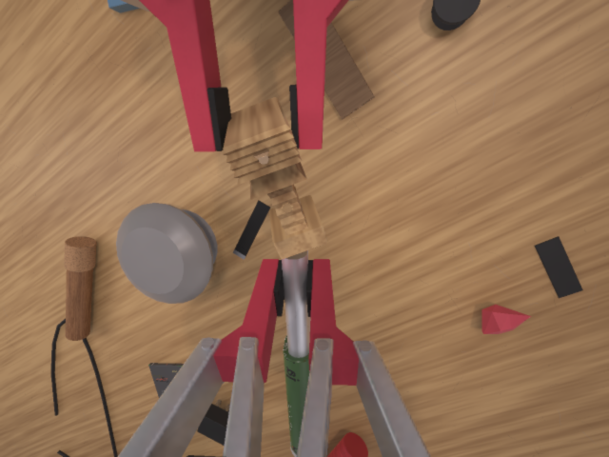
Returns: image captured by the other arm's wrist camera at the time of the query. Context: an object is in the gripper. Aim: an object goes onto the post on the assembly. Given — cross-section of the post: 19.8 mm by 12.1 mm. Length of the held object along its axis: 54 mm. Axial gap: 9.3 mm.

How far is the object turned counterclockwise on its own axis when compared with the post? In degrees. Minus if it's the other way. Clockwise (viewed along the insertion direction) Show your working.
Across its leading end, its midline runs from (278, 241) to (322, 225)
Matched to the post, that would run from (278, 238) to (322, 227)
So it's rolled about 11° counterclockwise
Answer: +11
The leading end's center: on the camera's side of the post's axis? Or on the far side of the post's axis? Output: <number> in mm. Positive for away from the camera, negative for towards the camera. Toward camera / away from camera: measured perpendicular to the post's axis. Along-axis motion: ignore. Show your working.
Leading end at (299, 233), post at (294, 249)
Gap along the axis ≈ 9.3 mm
Pushed straight on, it lands at (300, 251)
Its miss has a component of 2.5 px towards the camera
Scale that way ≈ 1.0 px/mm
Offset = 2.5 / 1.0 = 2.5 mm
Answer: -2.5
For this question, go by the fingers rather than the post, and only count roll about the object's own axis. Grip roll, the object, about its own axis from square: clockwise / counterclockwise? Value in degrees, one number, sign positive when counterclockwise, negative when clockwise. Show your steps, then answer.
Across its leading end, its midline runs from (278, 241) to (322, 225)
Square in the fingers, that would run from (278, 238) to (322, 228)
So it's rolled about 12° counterclockwise
Answer: +12
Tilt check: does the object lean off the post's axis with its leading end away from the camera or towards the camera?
away
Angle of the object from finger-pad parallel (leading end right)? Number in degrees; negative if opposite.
+15
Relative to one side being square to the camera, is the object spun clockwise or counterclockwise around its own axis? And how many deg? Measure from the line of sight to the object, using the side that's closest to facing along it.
clockwise, 4°
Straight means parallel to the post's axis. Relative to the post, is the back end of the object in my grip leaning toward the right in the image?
No
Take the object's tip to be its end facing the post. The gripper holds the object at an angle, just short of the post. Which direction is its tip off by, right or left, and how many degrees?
Right, 16 degrees
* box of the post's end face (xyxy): [281, 239, 308, 259]
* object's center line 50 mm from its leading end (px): (257, 129)
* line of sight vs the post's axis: 62°
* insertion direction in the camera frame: [0.03, 0.91, 0.41]
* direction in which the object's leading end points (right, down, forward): [0.31, 0.78, 0.54]
